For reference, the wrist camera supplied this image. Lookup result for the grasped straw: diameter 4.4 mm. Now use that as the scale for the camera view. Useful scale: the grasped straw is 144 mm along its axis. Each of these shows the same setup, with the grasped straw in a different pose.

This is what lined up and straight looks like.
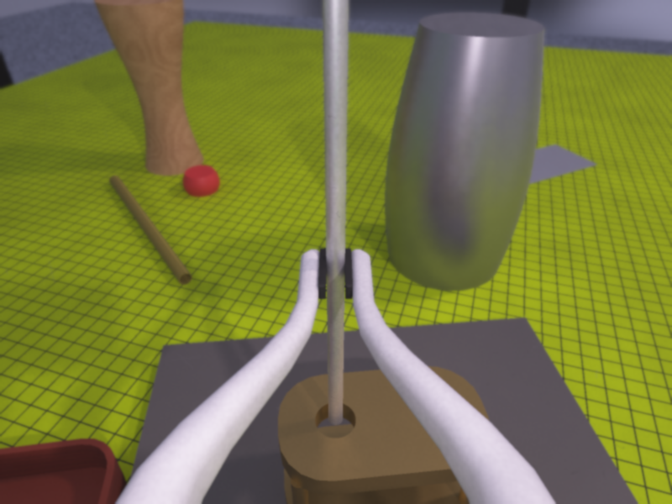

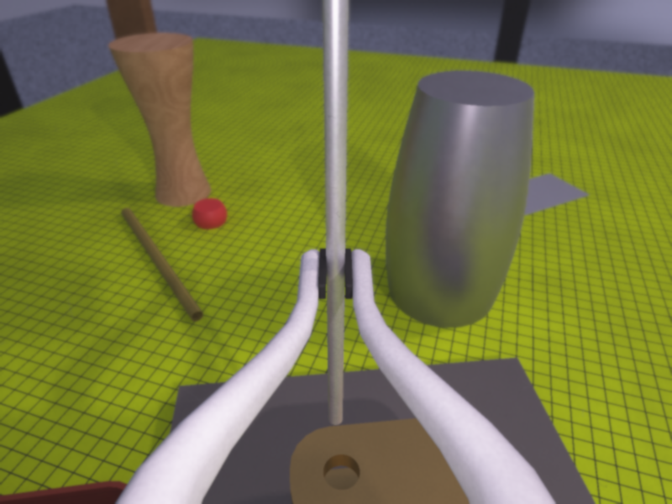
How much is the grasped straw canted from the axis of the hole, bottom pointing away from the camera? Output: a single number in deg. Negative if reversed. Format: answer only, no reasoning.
0

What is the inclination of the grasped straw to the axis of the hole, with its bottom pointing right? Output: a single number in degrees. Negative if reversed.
0

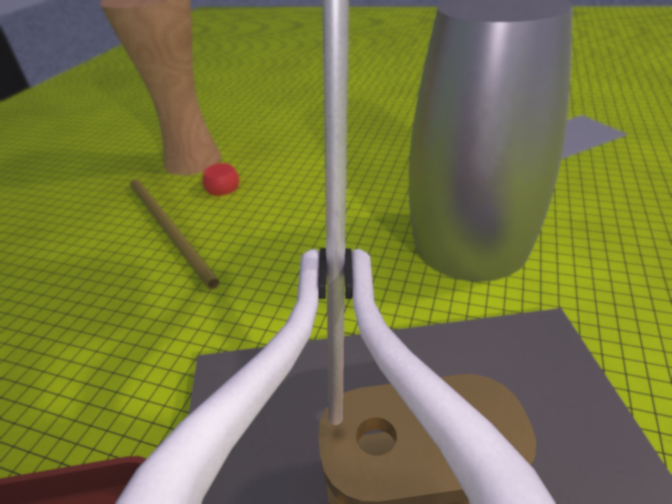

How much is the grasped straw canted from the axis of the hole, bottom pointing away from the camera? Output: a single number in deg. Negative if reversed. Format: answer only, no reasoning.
-3

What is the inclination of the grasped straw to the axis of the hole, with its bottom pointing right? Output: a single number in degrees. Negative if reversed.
-4

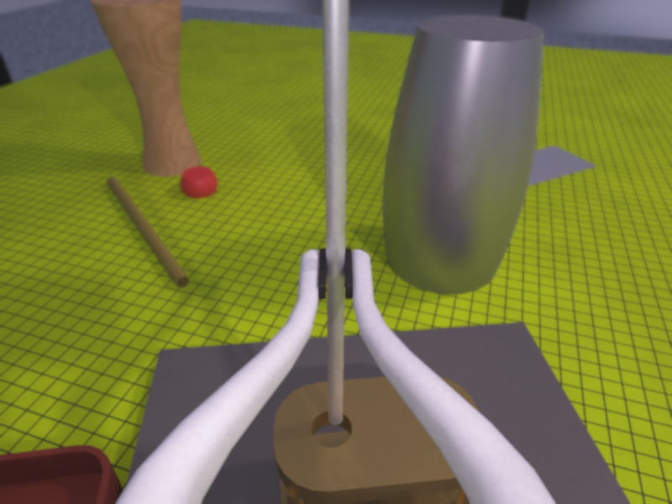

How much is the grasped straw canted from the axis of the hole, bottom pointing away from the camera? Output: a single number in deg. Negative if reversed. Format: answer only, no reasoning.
0

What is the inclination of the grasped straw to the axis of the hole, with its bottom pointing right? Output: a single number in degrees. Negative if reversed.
0

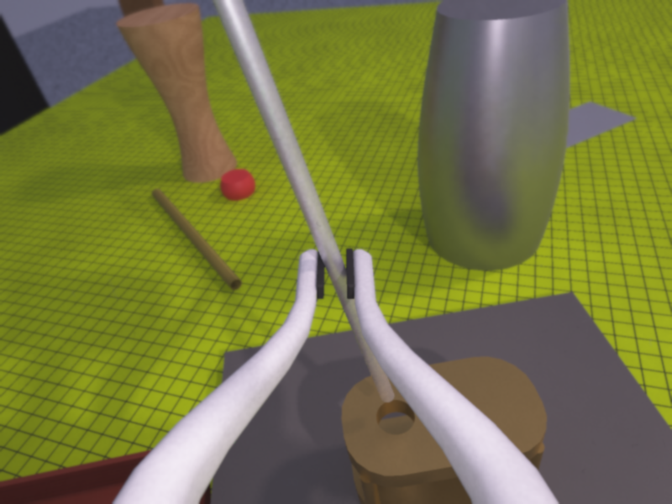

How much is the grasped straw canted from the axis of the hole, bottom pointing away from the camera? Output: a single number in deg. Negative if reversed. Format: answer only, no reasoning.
3

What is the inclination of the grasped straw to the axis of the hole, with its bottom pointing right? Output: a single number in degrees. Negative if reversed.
8

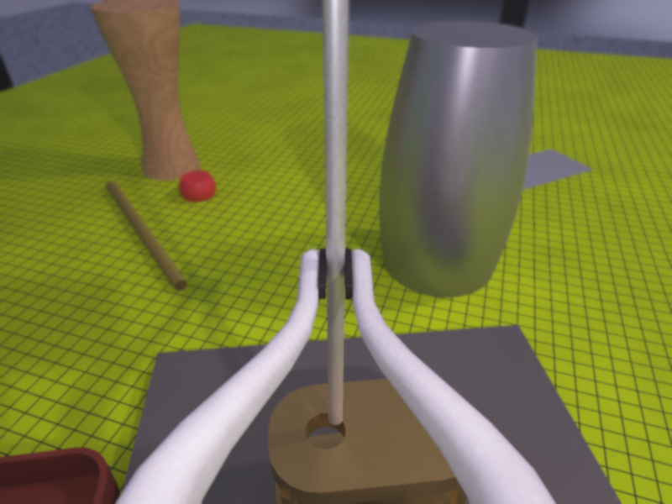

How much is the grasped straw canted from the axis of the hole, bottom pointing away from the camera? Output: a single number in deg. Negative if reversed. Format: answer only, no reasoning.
0

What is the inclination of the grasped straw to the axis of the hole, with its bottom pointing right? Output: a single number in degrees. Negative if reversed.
0

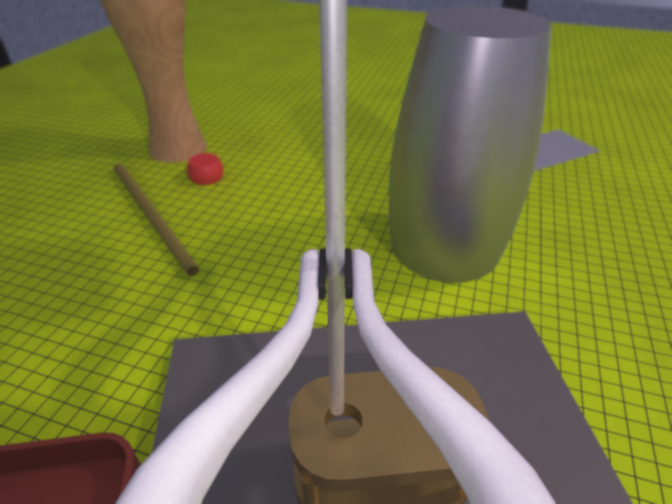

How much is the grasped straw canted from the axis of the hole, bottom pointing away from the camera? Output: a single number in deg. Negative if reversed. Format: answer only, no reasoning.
0

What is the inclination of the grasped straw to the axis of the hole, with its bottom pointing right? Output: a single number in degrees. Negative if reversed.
0

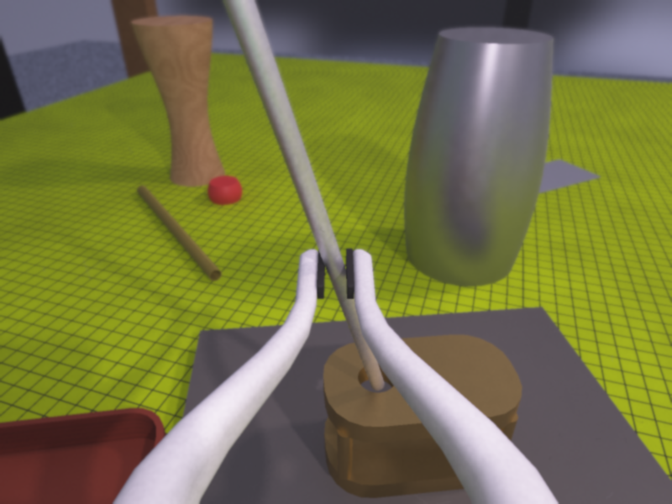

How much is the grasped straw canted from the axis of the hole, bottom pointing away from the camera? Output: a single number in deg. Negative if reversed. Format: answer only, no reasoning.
17

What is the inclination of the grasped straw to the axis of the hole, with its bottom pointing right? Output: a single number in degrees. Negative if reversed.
11
